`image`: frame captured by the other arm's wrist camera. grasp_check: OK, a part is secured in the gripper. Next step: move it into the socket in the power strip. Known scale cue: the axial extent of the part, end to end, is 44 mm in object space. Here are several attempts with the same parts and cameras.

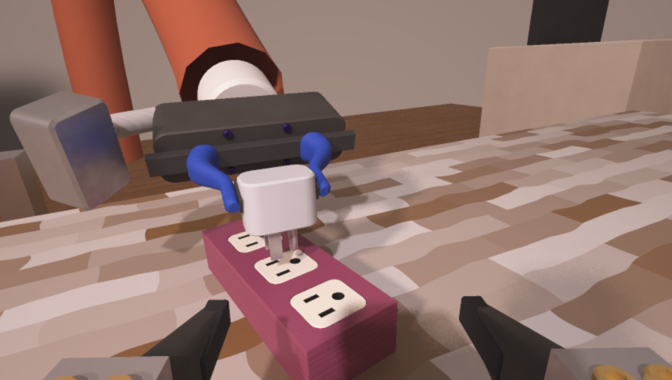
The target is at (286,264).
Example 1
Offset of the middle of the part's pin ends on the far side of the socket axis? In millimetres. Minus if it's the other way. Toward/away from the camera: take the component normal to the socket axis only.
-1.6
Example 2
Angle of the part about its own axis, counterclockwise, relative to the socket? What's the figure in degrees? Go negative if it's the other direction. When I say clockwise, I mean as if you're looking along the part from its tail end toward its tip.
-14
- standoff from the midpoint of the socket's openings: 9.2 mm

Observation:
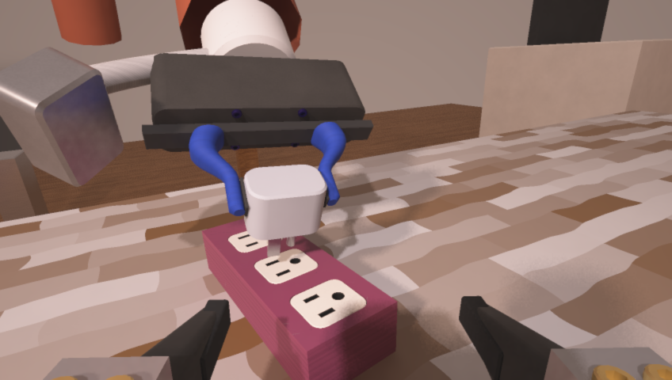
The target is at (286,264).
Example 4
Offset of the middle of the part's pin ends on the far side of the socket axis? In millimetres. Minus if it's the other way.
-0.4
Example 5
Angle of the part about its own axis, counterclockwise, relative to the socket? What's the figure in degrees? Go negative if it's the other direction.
-15
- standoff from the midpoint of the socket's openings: 12.4 mm

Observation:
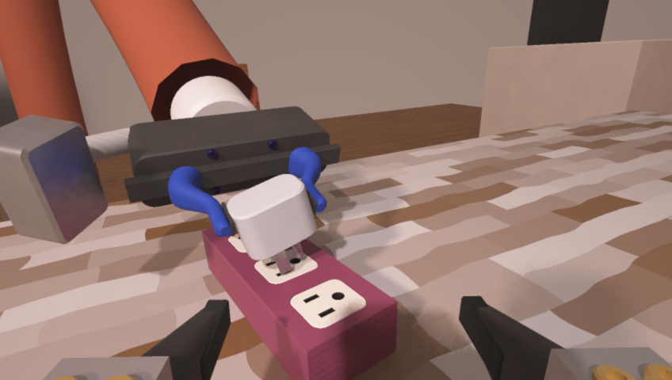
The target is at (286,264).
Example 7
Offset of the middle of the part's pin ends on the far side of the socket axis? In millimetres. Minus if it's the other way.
-3.8
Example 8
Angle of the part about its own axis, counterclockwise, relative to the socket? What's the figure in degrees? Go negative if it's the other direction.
-7
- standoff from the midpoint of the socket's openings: 4.4 mm

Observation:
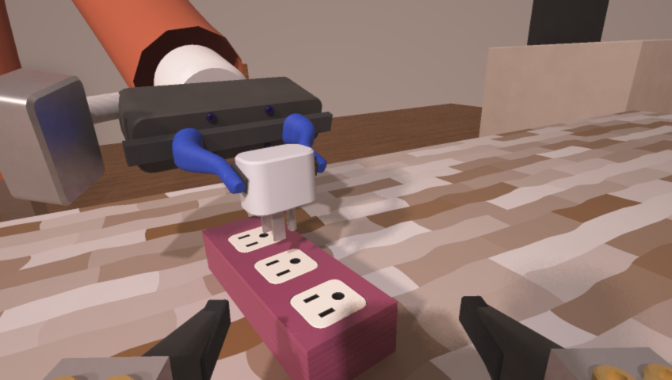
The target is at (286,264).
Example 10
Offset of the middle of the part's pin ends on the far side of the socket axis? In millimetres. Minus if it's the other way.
0.0
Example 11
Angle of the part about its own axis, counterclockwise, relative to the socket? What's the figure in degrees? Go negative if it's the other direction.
0
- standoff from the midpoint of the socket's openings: 19.7 mm

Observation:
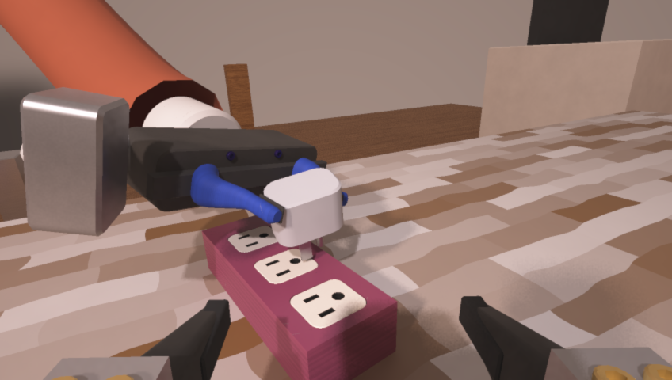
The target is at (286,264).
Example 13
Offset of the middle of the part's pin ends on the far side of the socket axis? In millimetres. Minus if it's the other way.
6.4
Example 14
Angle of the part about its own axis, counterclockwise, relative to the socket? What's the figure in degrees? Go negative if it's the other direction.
-12
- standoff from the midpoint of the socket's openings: 5.2 mm
